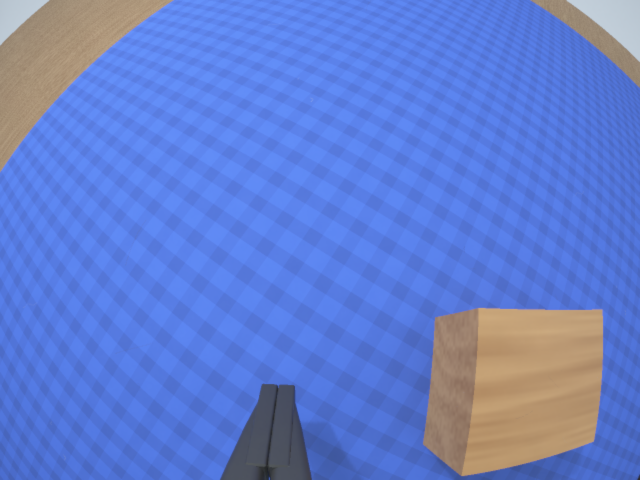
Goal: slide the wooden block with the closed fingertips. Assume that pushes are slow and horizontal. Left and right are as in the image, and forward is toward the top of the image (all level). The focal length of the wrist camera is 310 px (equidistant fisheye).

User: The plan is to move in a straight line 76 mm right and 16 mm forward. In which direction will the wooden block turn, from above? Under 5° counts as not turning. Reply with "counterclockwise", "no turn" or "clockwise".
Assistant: clockwise

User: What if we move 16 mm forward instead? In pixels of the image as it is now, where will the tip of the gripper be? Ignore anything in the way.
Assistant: (278, 346)

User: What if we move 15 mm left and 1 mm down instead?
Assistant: (235, 390)

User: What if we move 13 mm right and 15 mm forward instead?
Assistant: (316, 349)

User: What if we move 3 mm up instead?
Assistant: (277, 394)
